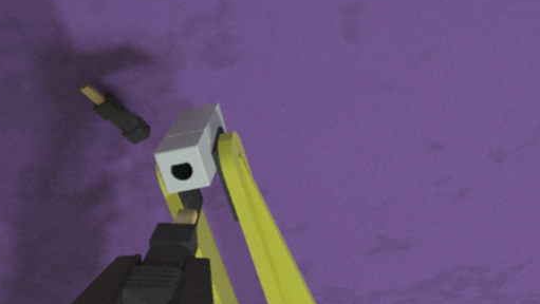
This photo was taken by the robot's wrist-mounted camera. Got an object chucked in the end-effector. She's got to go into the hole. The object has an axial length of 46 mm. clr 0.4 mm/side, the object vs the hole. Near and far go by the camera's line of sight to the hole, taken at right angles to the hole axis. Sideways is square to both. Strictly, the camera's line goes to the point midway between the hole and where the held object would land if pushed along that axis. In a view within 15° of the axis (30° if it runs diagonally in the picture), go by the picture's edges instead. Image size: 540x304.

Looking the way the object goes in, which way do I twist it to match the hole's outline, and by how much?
Counterclockwise, 14°
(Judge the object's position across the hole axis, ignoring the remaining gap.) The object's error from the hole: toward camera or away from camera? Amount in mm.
Away from camera, 2.6 mm.
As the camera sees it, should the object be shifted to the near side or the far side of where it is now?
the near side
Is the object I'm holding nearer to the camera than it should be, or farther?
It's farther than it should be.
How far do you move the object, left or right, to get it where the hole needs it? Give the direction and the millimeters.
6.9 mm left
